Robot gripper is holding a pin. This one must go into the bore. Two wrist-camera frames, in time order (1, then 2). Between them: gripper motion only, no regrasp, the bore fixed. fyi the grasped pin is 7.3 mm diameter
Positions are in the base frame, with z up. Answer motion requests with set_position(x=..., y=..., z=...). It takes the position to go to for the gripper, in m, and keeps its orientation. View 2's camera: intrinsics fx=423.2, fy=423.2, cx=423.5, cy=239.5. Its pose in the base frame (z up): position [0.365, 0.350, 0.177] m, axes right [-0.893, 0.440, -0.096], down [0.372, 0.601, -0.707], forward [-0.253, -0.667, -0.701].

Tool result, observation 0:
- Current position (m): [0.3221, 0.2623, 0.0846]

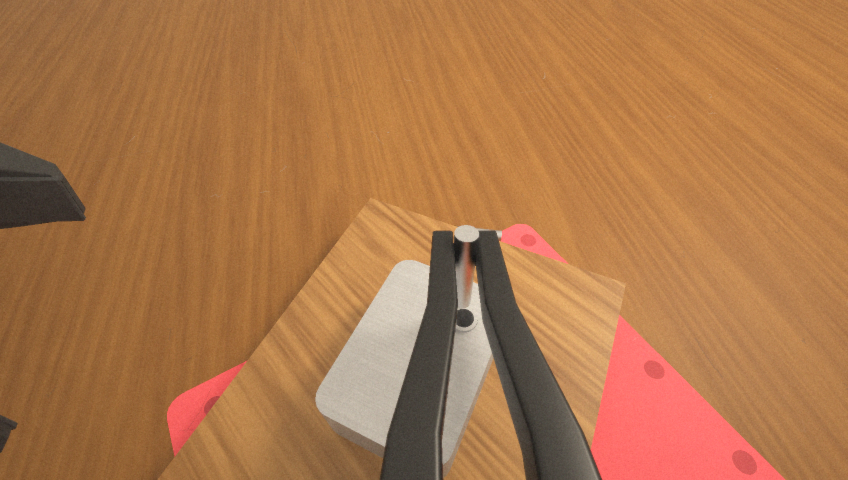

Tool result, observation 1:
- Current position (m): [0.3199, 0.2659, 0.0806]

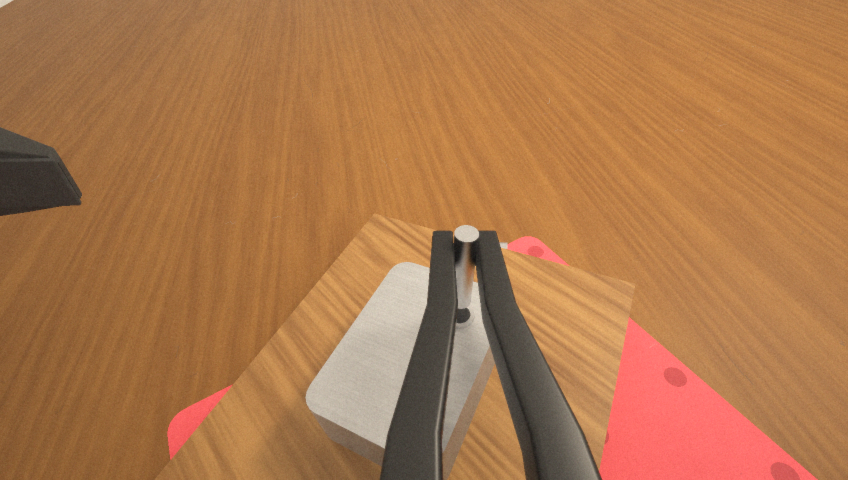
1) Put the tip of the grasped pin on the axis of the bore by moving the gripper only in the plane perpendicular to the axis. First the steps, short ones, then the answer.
Now at [0.3199, 0.2659, 0.0806]
Move by [0.0014, 0.0015, 0.0000]
x: 0.3199 + 0.0014 = 0.3213
y: 0.2659 + 0.0015 = 0.2674
z: 0.0806 + 0.0000 = 0.0806
Answer: set_position(x=0.3213, y=0.2674, z=0.0806)
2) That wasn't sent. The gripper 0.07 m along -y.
set_position(x=0.3199, y=0.1959, z=0.0806)
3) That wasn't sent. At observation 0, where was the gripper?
[0.3221, 0.2623, 0.0846]
